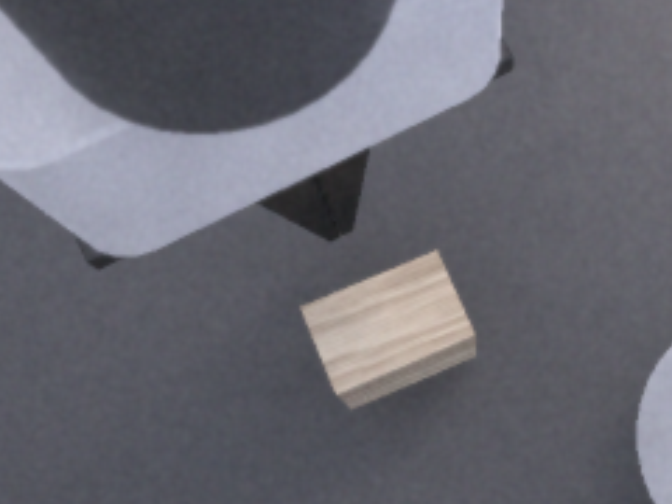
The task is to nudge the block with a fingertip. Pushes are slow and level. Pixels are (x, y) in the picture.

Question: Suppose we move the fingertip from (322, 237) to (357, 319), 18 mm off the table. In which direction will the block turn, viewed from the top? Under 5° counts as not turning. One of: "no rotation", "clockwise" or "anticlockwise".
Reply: anticlockwise
